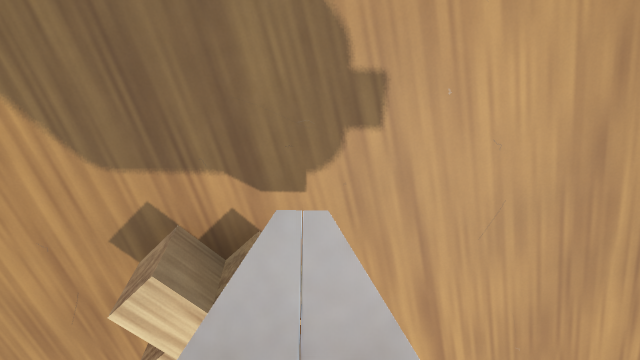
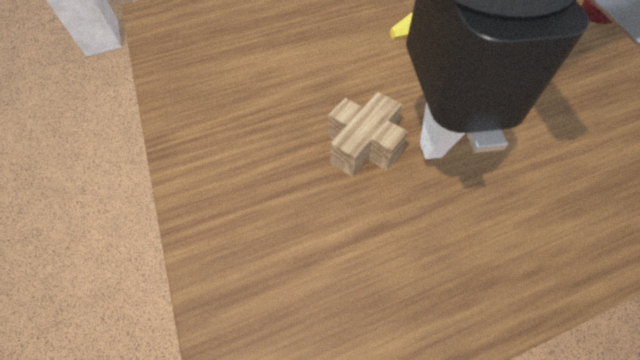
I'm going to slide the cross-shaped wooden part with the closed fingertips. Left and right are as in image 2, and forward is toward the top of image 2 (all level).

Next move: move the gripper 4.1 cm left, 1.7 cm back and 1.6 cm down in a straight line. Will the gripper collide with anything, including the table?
Yes
